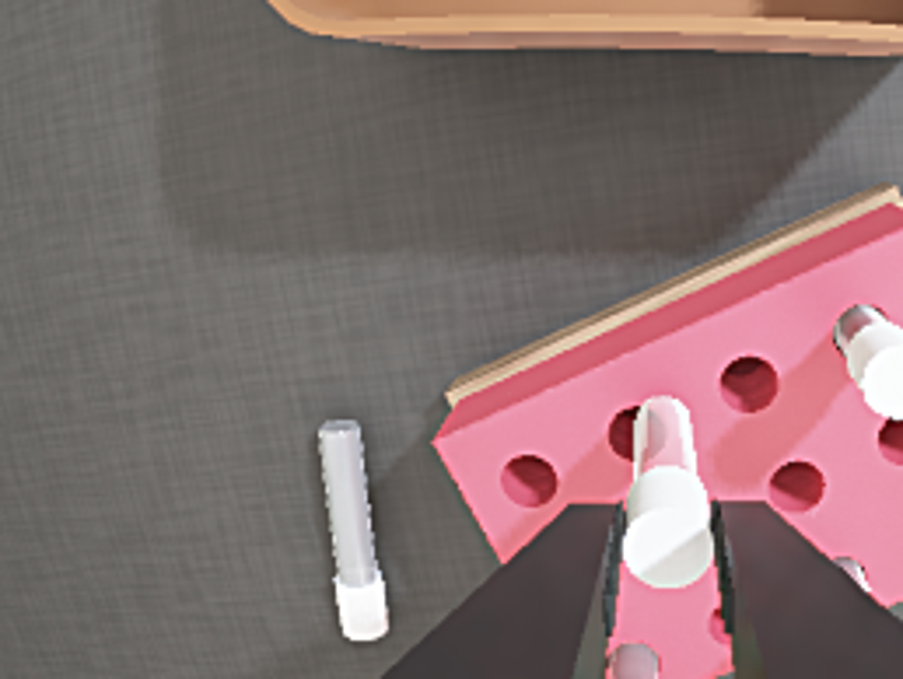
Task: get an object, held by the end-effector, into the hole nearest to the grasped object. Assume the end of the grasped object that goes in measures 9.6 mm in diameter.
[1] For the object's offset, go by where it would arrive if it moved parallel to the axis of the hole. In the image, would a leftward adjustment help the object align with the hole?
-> Yes
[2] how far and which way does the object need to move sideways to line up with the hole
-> 5 mm left
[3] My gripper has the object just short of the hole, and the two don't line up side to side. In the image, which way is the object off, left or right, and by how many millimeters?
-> Right, 5 mm
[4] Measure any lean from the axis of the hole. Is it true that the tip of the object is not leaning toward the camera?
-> Yes
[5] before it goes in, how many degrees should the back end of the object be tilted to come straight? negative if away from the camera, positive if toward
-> -1.5°
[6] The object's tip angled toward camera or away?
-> away
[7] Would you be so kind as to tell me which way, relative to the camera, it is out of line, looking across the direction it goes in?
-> Toward the camera
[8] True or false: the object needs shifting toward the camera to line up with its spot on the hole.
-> False
